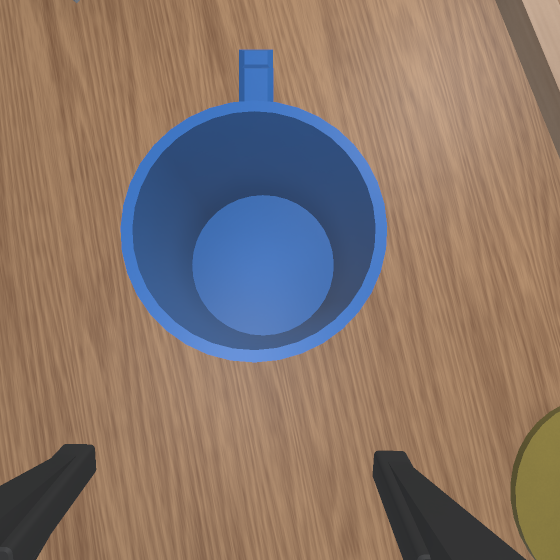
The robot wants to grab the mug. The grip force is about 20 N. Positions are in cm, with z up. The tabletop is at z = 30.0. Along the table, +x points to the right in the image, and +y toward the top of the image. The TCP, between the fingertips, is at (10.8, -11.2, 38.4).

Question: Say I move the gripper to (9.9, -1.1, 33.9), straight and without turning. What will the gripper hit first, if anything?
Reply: The mug

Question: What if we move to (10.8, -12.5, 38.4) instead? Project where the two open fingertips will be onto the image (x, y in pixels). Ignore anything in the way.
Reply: (94, 508) and (373, 513)
